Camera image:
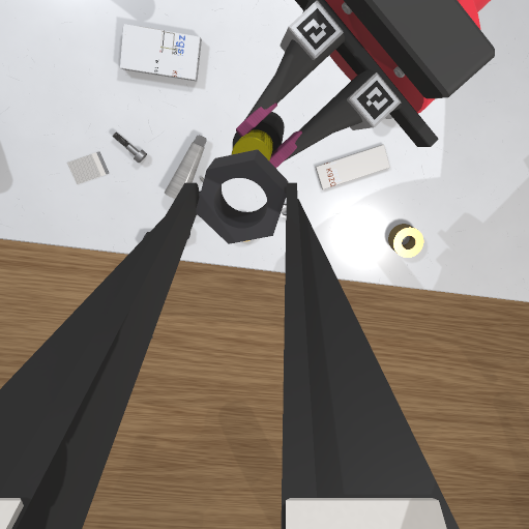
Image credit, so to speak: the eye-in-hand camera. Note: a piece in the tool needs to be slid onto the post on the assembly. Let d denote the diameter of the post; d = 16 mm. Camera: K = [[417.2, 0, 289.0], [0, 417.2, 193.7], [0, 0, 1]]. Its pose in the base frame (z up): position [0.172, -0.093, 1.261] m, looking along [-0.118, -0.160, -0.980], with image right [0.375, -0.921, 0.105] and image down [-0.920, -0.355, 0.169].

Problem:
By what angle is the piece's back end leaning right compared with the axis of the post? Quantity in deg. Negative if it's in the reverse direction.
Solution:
-1

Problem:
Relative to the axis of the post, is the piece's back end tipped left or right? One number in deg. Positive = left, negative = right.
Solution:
1

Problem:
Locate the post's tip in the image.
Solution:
(250, 156)

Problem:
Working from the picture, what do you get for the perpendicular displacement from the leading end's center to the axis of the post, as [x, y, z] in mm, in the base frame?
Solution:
[6.6, 3.5, 0.4]

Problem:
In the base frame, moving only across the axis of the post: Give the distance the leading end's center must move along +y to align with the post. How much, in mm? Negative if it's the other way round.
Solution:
3.5

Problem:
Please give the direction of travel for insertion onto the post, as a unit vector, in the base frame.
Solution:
[0.10, -0.07, -0.99]

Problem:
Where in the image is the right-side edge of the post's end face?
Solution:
(268, 156)

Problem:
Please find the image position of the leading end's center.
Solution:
(245, 189)

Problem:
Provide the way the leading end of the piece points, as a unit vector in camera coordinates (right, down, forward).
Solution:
[0.02, -0.34, 0.94]

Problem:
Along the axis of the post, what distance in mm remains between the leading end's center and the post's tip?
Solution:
Hard to tell from nearly end-on: probably 19 to 36 mm. A look from the side would settle it.

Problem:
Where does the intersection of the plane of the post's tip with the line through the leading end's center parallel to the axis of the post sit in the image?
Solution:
(252, 174)

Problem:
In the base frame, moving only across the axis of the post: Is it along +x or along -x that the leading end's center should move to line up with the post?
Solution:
+x

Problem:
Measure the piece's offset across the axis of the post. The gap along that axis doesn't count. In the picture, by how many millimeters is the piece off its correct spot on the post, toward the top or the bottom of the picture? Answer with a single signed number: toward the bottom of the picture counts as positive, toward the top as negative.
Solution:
+7.4 mm

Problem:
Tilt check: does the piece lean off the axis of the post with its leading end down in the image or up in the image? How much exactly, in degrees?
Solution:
up, 6 degrees

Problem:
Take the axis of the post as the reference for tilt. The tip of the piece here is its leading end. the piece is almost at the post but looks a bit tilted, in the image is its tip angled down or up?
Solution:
its tip is angled up.

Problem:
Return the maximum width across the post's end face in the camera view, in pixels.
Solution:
36 px

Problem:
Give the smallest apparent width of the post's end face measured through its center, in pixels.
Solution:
35 px

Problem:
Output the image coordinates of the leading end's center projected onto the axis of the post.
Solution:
(243, 167)
